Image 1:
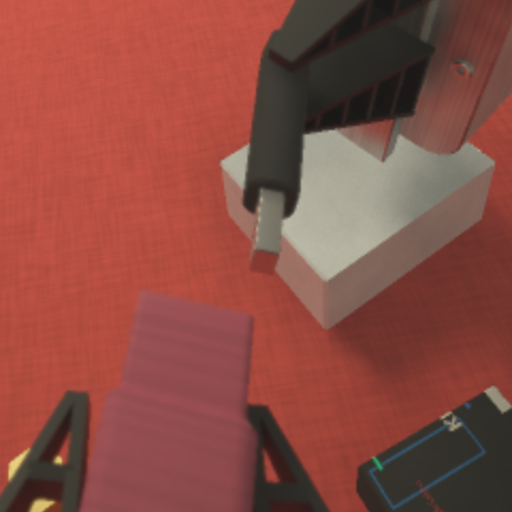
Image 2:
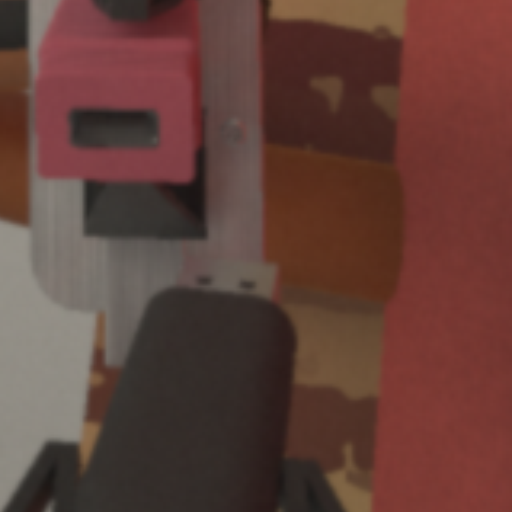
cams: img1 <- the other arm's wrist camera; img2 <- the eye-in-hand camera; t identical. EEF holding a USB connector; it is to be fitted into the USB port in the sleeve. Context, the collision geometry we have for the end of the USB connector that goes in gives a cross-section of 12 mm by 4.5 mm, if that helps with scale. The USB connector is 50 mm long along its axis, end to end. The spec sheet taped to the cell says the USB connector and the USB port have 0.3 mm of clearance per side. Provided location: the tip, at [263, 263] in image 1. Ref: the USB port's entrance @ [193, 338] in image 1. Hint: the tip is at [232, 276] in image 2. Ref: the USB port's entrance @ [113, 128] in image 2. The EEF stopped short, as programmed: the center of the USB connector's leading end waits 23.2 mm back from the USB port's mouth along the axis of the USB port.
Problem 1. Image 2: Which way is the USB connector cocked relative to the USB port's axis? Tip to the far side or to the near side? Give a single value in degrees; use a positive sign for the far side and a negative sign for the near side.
-1
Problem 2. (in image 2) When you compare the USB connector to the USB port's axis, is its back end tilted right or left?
Left
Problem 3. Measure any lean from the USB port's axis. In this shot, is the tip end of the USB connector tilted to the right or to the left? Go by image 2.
It's tilted to the right.
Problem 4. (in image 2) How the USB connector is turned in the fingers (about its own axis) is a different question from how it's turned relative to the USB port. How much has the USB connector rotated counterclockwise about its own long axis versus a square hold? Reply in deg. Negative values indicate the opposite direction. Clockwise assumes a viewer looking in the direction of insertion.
3
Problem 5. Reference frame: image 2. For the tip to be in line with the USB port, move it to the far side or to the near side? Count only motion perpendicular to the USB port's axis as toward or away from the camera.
Near side
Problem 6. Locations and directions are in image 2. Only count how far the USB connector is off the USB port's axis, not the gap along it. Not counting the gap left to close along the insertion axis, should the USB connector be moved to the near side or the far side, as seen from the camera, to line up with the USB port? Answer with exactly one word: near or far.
near
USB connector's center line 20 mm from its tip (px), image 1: [273, 164]
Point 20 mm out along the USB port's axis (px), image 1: [210, 220]
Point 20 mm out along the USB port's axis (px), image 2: [103, 186]
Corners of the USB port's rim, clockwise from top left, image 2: [71, 110], [155, 112], [156, 145], [72, 144]
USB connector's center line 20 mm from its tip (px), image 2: [209, 370]
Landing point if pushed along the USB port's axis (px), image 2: [225, 195]
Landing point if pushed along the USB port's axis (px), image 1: [253, 396]
